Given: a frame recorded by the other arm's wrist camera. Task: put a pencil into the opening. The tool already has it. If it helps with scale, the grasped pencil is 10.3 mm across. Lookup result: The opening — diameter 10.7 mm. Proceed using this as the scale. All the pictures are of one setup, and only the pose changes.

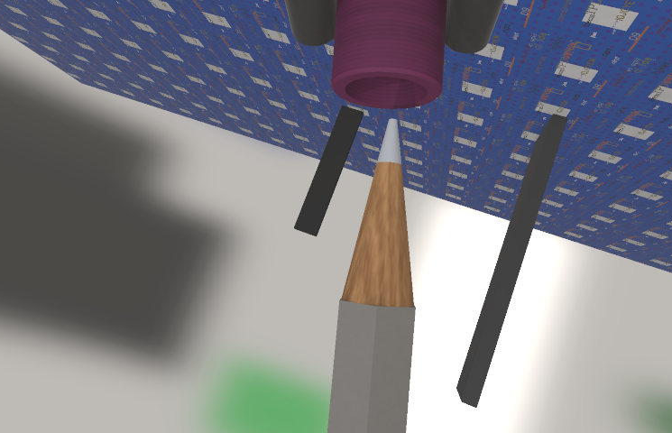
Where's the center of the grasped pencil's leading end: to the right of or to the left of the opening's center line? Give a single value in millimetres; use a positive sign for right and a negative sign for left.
1.1
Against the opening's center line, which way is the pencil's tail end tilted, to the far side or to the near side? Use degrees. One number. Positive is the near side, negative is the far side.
-1
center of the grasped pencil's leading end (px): (393,119)
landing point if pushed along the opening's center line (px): (394,88)
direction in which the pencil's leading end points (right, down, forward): [0.09, -0.99, 0.08]

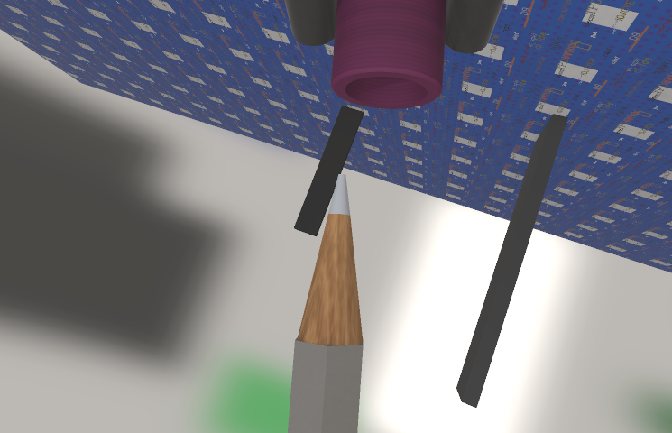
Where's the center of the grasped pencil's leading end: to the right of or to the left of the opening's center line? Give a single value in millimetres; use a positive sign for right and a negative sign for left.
-5.2
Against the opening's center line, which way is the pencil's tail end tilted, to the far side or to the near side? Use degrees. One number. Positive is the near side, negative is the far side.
0
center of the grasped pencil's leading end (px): (342,174)
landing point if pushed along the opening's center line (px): (347,104)
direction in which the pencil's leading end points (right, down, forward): [0.07, -0.99, 0.10]

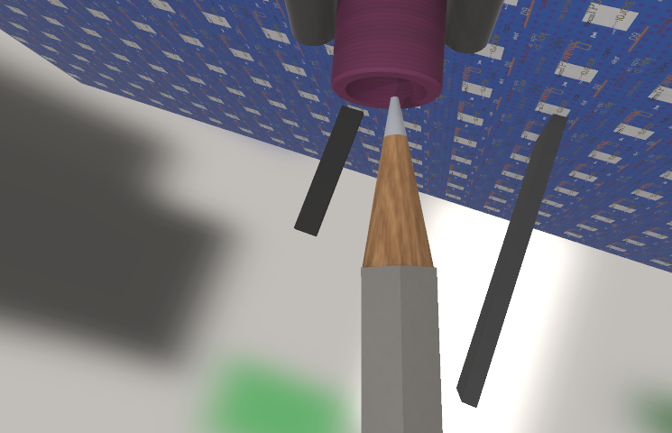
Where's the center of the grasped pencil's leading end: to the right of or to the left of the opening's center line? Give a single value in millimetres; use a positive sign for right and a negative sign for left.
1.2
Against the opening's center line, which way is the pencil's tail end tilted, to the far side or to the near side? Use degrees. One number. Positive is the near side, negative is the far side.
6
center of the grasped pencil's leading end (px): (394,98)
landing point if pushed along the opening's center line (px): (394,96)
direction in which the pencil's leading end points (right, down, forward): [0.00, -0.98, 0.21]

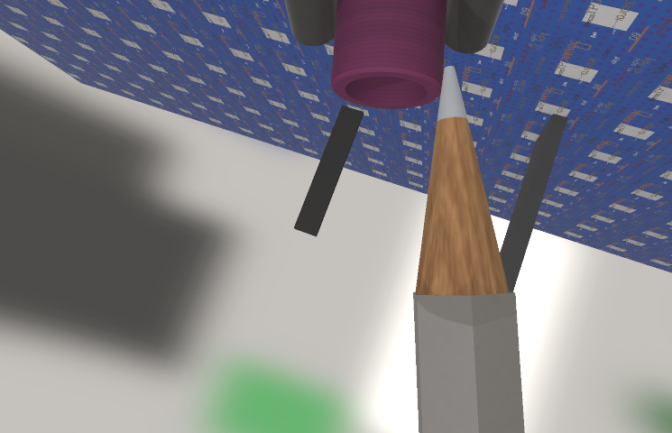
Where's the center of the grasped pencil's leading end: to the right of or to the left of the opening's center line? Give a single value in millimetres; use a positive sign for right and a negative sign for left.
7.1
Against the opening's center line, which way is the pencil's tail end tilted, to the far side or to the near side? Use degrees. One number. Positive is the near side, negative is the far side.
1
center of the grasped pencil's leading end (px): (449,68)
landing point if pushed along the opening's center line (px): (450,51)
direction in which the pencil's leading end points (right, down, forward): [-0.03, -0.99, 0.12]

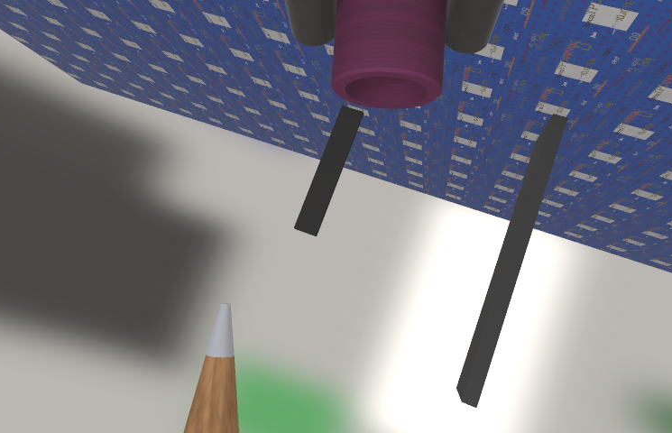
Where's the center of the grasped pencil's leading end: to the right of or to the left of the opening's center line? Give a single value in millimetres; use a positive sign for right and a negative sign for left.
-17.3
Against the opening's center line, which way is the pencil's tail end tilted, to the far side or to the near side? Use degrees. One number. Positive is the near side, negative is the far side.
3
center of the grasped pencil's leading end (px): (225,303)
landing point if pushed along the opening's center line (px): (247,68)
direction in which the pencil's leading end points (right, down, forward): [0.07, -0.99, 0.15]

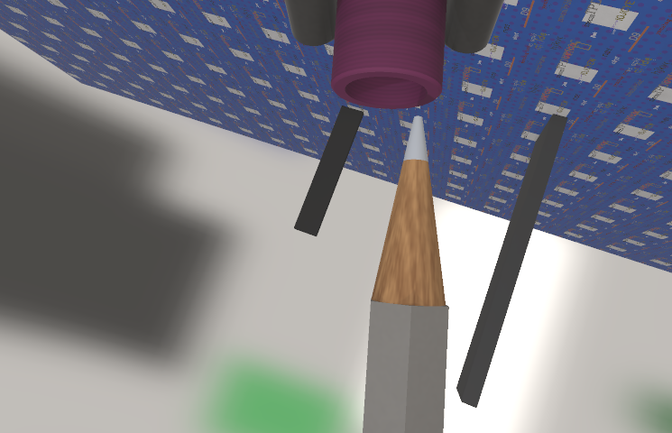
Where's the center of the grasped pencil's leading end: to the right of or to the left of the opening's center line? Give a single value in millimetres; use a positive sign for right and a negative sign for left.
4.3
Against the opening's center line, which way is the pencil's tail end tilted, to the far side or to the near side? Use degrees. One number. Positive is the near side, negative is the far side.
0
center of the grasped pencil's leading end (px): (418,117)
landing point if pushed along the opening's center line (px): (419,87)
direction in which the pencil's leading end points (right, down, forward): [0.07, -0.99, 0.10]

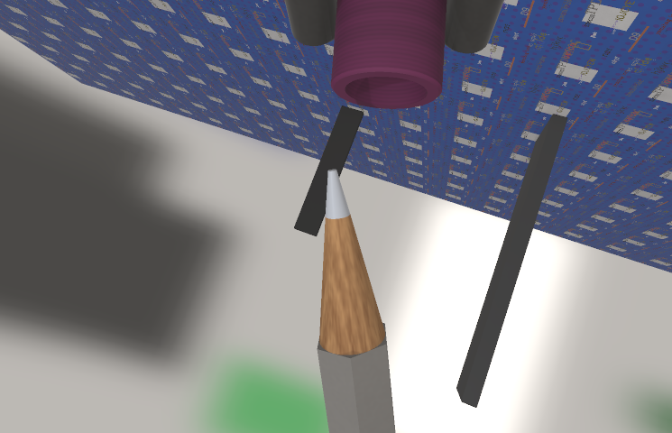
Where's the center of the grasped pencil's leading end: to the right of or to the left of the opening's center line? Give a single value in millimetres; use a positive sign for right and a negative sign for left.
-6.0
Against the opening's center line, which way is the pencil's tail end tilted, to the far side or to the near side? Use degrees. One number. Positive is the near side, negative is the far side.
-23
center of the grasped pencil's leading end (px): (332,170)
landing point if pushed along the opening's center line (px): (339,78)
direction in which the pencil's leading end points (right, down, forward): [-0.10, -0.95, -0.29]

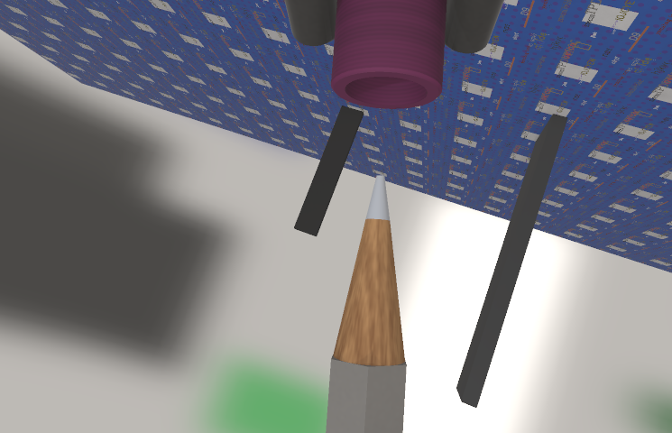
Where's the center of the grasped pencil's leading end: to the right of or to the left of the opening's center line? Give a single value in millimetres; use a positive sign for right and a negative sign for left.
0.0
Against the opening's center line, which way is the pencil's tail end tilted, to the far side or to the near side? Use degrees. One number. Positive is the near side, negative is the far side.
0
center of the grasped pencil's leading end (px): (380,176)
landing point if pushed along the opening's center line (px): (385,92)
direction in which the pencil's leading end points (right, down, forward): [0.07, -0.99, 0.10]
